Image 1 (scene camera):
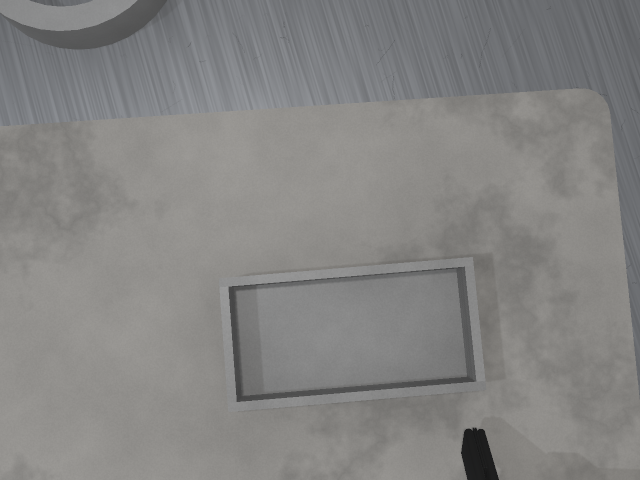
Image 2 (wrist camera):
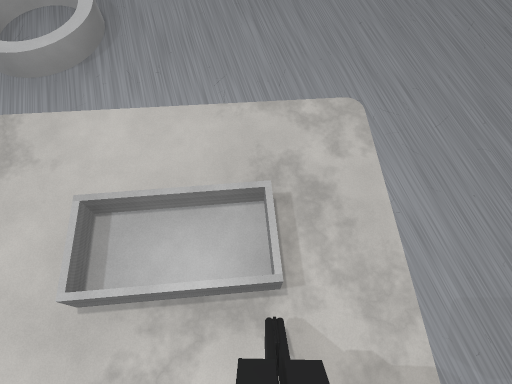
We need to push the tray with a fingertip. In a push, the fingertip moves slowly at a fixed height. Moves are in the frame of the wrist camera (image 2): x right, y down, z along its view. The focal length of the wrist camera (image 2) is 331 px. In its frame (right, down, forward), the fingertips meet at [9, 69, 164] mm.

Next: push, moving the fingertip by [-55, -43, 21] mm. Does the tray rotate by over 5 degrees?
Yes

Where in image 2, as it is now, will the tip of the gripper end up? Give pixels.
[174, 238]
